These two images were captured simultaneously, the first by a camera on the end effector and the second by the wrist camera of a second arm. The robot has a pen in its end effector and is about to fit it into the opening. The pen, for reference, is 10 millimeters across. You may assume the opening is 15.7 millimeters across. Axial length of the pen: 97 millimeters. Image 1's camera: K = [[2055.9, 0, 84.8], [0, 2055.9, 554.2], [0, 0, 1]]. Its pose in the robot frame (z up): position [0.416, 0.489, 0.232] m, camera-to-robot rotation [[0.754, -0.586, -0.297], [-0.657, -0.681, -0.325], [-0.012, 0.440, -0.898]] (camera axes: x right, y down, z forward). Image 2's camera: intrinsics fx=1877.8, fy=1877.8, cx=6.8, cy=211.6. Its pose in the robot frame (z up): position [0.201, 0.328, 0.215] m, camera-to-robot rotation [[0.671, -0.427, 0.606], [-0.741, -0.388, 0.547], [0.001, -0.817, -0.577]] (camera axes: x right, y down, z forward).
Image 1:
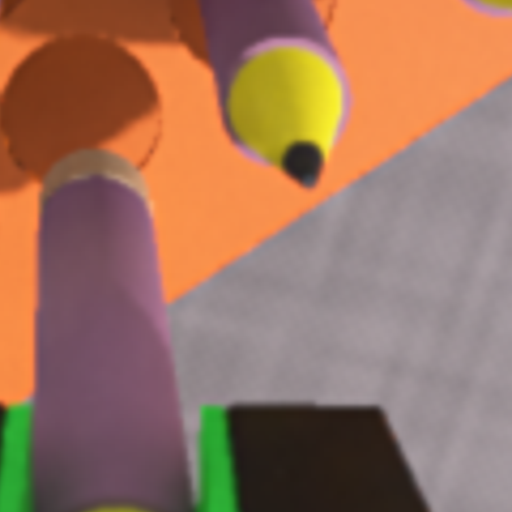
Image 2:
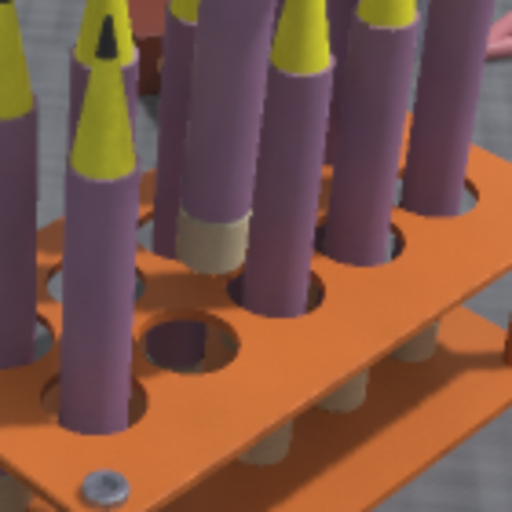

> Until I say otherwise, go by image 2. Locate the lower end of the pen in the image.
(209, 258)
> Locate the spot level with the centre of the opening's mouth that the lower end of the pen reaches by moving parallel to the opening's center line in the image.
(201, 353)
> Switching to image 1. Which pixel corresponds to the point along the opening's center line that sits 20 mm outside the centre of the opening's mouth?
(77, 173)
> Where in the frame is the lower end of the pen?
(93, 200)
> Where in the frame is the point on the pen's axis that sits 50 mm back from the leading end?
(106, 410)
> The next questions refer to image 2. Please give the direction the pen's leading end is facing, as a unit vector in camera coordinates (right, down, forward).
[-0.03, 0.82, 0.57]
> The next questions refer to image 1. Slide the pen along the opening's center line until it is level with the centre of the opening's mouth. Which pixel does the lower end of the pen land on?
(95, 148)
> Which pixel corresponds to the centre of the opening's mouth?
(80, 116)
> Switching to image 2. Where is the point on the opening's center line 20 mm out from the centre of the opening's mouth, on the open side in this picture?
(196, 233)
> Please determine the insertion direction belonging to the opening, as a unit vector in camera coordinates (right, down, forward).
[0.00, 0.82, 0.58]
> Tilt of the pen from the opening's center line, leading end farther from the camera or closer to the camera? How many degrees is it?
closer, 1 deg
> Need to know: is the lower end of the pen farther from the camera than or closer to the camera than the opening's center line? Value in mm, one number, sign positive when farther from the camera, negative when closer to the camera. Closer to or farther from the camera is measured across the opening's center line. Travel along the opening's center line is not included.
-2.7
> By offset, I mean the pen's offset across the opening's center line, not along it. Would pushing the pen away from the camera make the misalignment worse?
No
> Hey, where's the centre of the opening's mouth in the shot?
(188, 341)
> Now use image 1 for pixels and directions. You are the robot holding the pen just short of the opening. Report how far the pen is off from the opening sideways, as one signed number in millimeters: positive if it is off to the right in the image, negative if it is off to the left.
+1.4 mm
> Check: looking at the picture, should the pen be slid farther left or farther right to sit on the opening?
Farther left
